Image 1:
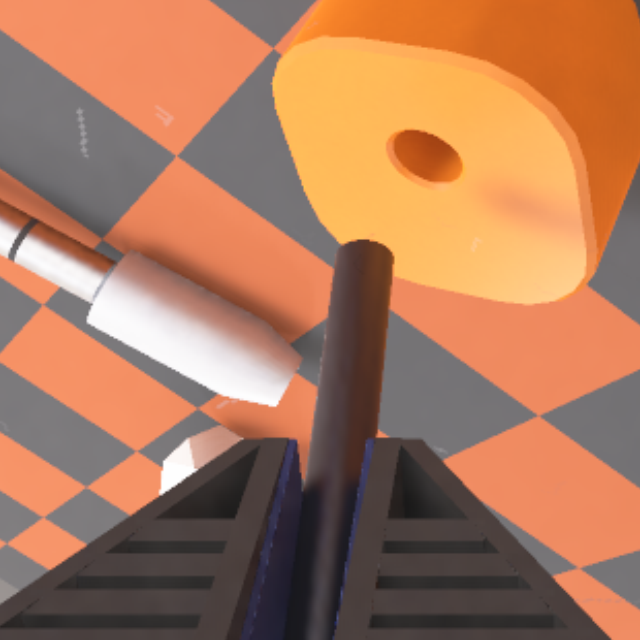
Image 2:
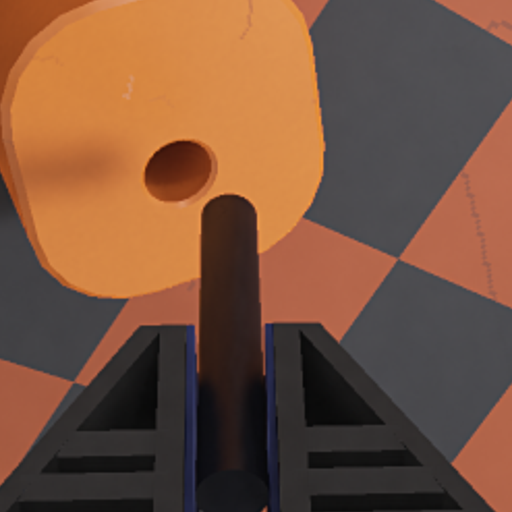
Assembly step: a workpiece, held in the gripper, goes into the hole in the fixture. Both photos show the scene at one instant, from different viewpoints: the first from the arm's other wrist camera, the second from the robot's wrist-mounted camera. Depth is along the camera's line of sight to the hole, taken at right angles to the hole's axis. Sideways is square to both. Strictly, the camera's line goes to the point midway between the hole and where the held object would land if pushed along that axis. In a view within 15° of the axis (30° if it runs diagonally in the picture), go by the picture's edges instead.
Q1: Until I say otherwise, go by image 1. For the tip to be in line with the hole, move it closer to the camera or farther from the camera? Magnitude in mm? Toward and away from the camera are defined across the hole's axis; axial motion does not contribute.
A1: closer, 2 mm
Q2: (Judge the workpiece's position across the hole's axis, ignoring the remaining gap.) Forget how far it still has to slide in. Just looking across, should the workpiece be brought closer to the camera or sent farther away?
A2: closer
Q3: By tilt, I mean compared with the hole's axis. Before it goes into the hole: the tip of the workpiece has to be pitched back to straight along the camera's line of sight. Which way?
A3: Toward the lens
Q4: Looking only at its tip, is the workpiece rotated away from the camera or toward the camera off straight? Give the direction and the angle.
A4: Away from the camera, 8°
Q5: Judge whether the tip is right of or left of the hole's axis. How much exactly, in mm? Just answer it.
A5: 0 mm
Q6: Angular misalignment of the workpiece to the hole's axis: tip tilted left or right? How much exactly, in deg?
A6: left, 18 degrees
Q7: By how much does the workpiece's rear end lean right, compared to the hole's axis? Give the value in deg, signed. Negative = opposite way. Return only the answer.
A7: 18
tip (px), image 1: (365, 257)
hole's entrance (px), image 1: (425, 160)
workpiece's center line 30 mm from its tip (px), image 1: (323, 616)
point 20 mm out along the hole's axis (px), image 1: (324, 343)
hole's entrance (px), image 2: (179, 174)
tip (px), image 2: (228, 217)
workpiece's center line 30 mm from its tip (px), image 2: (231, 466)
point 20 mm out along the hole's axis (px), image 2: (256, 296)
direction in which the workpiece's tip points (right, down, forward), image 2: [-0.02, -0.49, 0.87]
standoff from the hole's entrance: 10 mm
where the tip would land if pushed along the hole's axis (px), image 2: (190, 158)
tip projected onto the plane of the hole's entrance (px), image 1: (415, 168)
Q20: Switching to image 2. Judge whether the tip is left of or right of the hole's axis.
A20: right
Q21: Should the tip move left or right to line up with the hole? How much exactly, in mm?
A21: left, 2 mm
